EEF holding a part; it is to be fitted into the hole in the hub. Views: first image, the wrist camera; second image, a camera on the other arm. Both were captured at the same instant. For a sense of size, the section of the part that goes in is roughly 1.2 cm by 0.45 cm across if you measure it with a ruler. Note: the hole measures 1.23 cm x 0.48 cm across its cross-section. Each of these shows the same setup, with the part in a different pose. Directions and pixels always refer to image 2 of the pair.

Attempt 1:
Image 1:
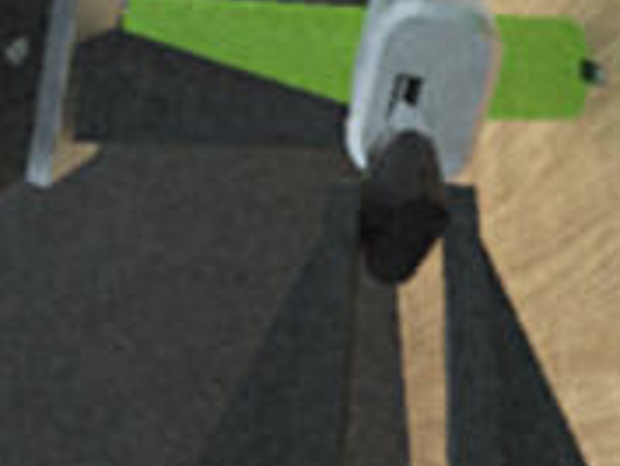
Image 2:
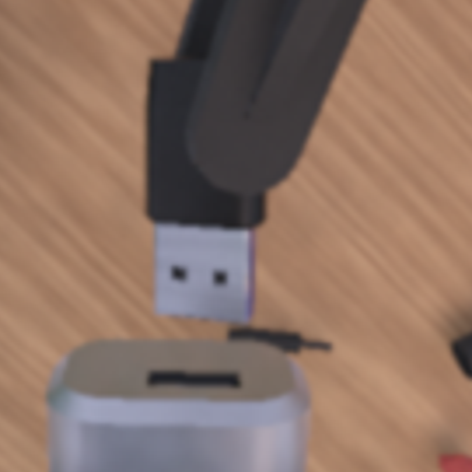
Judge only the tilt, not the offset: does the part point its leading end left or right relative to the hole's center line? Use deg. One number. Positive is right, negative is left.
1
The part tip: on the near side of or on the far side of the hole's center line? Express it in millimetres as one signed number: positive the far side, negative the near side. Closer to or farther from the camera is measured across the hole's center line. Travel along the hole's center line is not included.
-2
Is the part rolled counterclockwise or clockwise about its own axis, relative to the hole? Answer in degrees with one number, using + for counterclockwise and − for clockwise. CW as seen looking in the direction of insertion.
-18
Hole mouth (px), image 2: [193, 379]
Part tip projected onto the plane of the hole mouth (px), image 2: [202, 385]

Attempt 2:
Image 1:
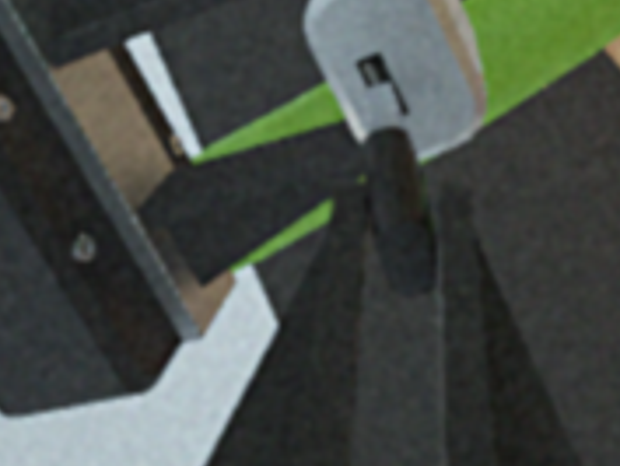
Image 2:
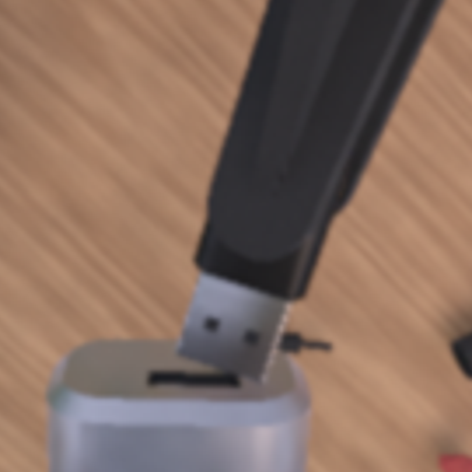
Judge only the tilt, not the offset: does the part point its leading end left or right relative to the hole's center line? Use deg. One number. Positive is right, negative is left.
-15
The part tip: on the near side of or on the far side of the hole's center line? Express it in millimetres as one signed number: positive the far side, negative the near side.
0
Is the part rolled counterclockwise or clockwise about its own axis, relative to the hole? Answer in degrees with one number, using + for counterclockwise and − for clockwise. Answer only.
-9
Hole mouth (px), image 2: [193, 379]
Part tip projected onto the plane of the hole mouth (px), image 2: [219, 381]

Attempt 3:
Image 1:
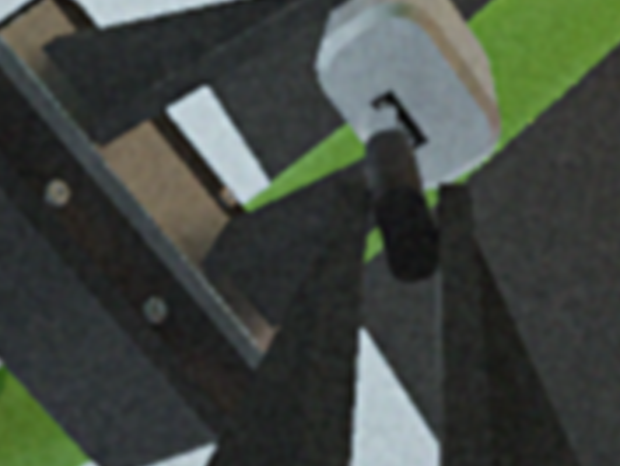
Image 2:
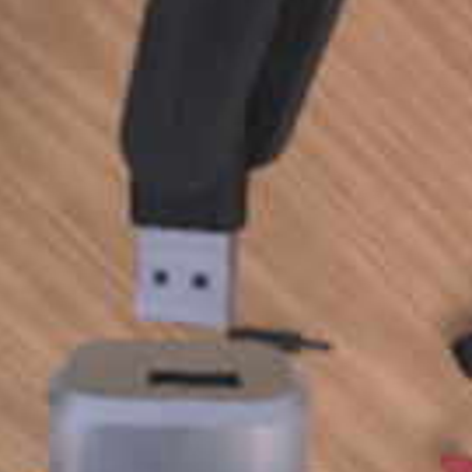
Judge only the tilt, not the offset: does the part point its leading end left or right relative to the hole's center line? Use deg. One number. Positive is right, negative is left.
0
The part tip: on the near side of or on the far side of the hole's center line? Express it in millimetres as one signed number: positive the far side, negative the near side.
-1
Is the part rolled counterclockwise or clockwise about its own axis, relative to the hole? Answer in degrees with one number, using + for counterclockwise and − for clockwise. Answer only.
-21
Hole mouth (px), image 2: [193, 379]
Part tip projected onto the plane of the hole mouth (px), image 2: [184, 382]

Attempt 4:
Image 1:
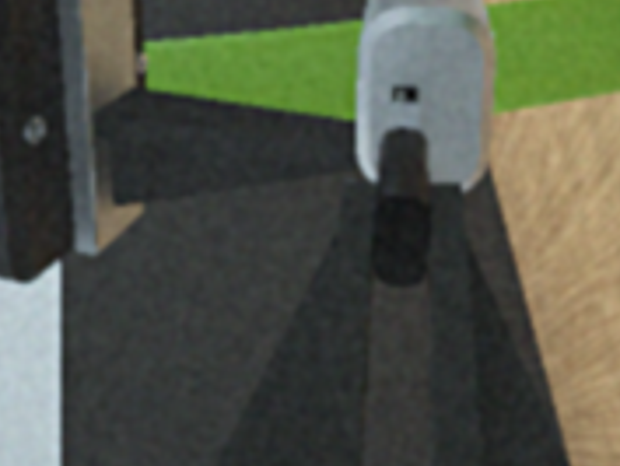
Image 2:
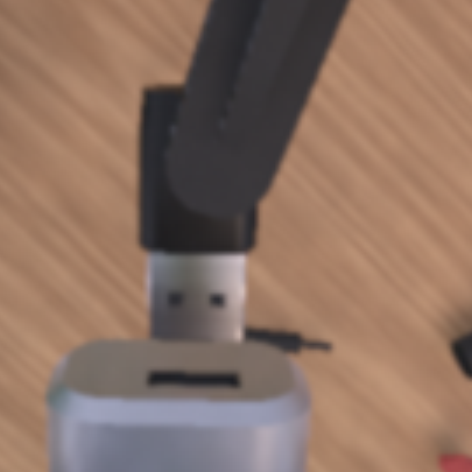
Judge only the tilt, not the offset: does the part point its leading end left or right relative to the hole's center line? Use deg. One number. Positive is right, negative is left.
0
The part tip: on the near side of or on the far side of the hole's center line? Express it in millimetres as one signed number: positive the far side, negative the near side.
0
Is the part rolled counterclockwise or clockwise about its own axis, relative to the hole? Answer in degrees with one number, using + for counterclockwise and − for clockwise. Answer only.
0
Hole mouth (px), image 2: [193, 379]
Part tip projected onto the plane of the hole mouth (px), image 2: [193, 379]

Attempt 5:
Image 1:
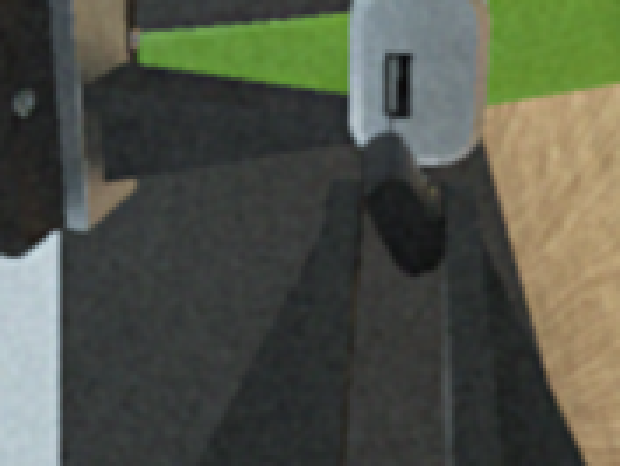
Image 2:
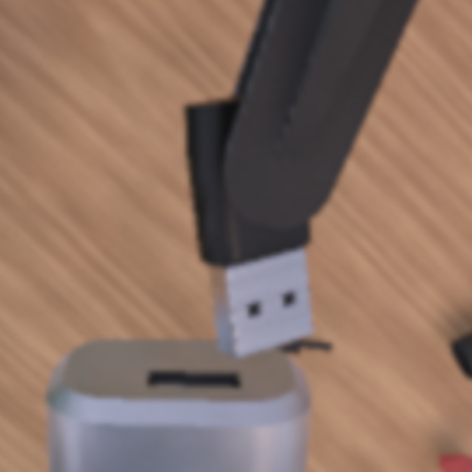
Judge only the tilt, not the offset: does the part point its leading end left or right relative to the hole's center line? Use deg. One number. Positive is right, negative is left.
9
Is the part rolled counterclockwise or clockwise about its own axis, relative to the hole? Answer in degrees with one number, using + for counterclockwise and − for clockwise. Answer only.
29
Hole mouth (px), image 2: [193, 379]
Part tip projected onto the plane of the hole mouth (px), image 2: [264, 382]
